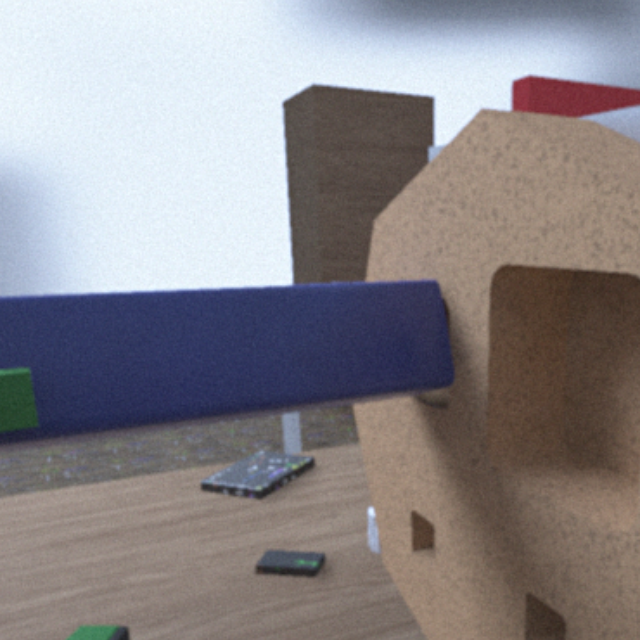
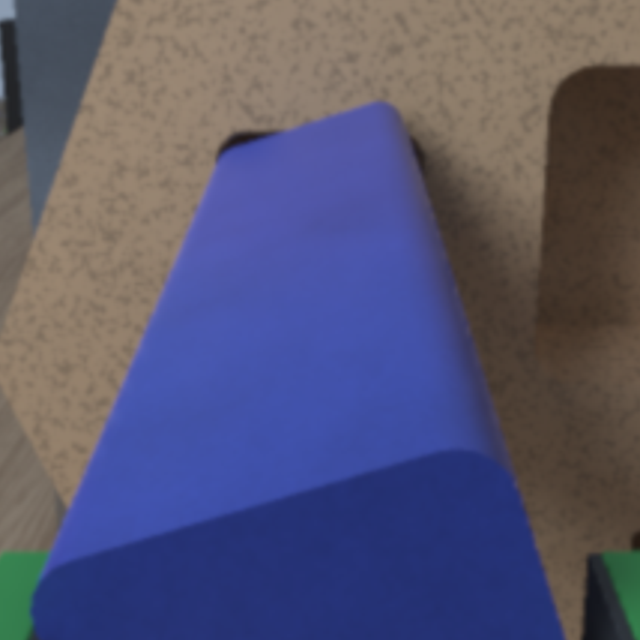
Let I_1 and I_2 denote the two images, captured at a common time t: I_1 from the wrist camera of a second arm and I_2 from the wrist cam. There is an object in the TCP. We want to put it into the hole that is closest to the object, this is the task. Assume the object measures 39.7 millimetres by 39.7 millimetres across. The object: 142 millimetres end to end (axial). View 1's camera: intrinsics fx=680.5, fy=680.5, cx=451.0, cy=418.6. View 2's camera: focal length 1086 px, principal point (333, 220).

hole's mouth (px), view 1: (421, 349)
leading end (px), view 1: (422, 340)
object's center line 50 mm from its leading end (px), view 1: (296, 352)
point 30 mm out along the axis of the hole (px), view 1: (349, 356)
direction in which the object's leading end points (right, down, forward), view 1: [0.85, -0.14, 0.51]
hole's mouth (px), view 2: (320, 231)
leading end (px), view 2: (332, 215)
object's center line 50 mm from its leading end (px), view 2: (332, 304)
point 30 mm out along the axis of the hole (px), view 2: (318, 281)
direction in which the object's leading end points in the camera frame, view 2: [0.00, -0.29, 0.96]
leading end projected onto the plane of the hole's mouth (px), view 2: (332, 214)
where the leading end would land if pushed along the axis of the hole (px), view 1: (424, 340)

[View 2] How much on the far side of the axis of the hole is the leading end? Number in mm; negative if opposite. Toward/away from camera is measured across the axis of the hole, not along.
-3.7

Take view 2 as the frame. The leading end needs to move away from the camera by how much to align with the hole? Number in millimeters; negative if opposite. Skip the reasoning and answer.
3.7

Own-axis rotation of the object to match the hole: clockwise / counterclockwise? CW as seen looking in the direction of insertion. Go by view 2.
clockwise

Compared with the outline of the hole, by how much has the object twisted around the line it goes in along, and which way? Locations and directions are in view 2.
Anticlockwise, 18°.

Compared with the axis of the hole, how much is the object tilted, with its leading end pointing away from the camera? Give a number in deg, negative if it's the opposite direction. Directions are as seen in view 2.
0

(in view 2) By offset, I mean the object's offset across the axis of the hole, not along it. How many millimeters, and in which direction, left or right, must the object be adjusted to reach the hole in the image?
2.4 mm, left

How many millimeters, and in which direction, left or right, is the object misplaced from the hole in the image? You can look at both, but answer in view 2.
2.4 mm, right
